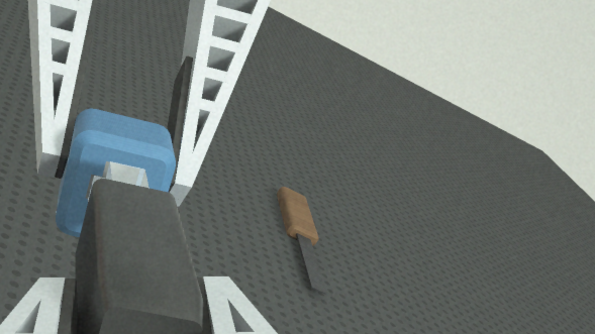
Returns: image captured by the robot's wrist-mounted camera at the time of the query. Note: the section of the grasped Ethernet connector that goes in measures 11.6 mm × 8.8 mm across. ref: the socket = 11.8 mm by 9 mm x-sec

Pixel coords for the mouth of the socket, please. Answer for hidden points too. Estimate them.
(115, 192)
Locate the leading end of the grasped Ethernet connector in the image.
(119, 193)
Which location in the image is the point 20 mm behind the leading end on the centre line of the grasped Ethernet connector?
(126, 240)
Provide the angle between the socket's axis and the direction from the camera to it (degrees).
23
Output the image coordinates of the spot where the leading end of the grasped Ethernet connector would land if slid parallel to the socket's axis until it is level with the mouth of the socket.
(119, 174)
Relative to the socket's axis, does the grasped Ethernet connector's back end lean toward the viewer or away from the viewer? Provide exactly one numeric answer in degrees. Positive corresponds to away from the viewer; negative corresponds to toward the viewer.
0
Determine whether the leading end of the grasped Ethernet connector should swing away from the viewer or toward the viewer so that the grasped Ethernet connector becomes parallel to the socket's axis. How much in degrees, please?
0 degrees
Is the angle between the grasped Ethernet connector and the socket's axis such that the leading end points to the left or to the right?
left
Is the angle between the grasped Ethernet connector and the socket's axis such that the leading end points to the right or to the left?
left
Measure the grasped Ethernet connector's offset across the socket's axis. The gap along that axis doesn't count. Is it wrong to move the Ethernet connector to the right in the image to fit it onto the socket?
Yes
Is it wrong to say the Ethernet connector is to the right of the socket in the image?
No
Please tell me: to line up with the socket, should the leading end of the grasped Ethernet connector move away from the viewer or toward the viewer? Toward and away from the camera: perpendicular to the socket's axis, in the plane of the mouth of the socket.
away
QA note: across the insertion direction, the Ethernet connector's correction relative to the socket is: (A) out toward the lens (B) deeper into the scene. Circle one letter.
B
